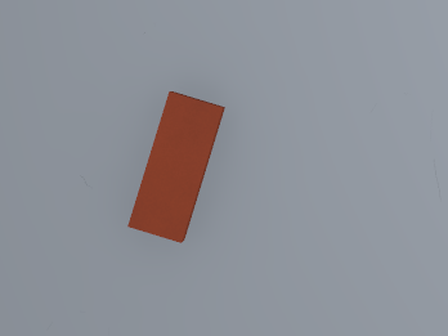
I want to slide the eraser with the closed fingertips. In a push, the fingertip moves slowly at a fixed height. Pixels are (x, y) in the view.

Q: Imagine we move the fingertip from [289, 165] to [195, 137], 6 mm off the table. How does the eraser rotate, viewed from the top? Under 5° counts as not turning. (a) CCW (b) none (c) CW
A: a

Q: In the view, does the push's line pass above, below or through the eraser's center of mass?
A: Above it

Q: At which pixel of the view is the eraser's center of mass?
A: [177, 166]

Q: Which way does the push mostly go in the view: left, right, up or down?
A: left
